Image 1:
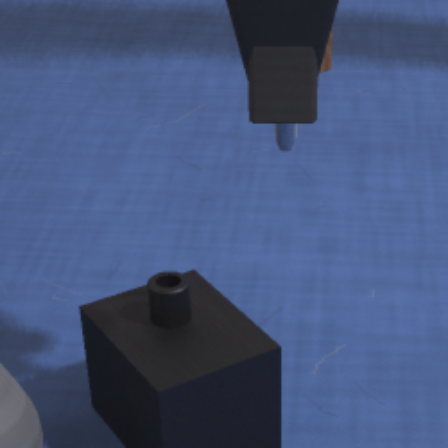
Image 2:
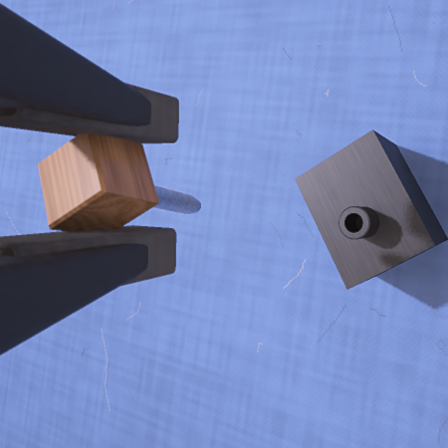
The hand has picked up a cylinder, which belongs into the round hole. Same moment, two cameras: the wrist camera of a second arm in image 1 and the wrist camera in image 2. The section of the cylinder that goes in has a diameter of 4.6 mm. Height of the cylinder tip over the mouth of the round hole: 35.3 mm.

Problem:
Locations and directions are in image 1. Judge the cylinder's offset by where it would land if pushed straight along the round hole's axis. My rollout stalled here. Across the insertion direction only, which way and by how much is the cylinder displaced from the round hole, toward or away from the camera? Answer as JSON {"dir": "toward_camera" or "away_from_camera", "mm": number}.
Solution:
{"dir": "toward_camera", "mm": 3.6}
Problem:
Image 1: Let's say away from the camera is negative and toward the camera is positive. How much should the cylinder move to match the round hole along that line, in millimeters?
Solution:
-3.6 mm
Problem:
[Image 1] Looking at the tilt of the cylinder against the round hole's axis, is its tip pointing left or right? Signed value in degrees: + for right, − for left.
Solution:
0
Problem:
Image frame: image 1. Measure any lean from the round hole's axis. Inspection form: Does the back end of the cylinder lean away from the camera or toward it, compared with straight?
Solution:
The back end leans 8° toward the camera.
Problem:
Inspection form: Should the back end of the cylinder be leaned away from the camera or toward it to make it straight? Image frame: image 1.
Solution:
The back end should be leaned 8° away from the camera.
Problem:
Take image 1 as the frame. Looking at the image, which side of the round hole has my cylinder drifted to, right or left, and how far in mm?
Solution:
Right, 27.5 mm
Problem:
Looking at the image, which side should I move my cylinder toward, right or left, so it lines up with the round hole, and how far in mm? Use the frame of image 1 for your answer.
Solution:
Left, 27.5 mm
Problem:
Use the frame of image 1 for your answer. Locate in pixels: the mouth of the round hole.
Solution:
[168, 281]
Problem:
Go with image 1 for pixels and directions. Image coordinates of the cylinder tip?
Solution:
[285, 147]
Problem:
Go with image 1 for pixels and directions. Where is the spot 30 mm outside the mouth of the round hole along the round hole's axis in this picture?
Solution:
[159, 165]
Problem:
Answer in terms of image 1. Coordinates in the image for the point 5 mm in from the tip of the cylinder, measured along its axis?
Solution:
[285, 127]
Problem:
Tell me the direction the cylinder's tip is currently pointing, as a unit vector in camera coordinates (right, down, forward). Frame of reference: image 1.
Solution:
[-0.04, 0.73, 0.68]
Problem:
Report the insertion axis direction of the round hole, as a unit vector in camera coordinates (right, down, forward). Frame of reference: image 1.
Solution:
[-0.03, 0.82, 0.58]
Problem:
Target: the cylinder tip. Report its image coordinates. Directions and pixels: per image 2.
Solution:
[196, 206]
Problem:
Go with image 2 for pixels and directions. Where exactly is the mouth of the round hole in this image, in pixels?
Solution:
[353, 222]
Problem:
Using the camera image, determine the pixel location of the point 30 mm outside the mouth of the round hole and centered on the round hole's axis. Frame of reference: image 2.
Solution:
[308, 224]
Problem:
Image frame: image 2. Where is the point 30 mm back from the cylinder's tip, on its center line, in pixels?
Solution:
[78, 178]
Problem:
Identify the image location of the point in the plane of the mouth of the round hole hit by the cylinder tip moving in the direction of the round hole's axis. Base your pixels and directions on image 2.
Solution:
[273, 208]
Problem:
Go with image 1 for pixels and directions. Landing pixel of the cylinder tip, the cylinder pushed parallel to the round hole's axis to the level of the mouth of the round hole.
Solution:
[285, 285]
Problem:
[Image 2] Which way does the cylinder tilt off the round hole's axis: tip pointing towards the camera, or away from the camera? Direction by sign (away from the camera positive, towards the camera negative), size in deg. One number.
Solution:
0
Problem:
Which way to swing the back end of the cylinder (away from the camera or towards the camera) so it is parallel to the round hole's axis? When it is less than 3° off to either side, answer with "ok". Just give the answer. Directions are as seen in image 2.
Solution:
ok
